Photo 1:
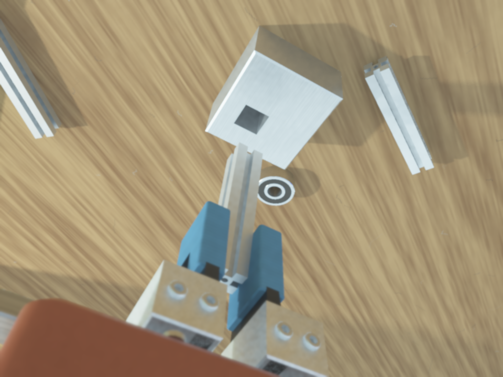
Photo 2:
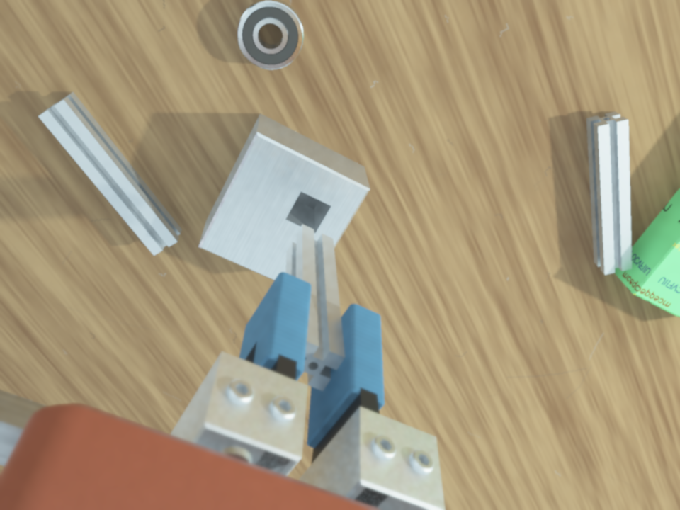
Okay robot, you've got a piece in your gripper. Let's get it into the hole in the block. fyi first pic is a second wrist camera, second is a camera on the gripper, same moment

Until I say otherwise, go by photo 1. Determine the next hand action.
It's lined up and straight, so slide it straight in.
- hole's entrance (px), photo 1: (251, 120)
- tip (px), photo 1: (244, 156)
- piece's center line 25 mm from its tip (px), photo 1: (237, 202)
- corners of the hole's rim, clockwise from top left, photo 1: (245, 104), (269, 116), (256, 134), (233, 123)
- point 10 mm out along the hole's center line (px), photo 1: (248, 134)
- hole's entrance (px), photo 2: (308, 212)
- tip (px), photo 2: (309, 245)
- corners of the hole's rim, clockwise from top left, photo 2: (301, 191), (331, 206), (315, 233), (285, 219)
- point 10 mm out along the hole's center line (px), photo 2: (308, 225)
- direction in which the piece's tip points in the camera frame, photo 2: [-0.06, -0.46, 0.89]
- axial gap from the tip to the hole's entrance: 23.8 mm
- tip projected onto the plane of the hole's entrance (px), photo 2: (308, 212)
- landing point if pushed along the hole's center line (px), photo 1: (251, 120)
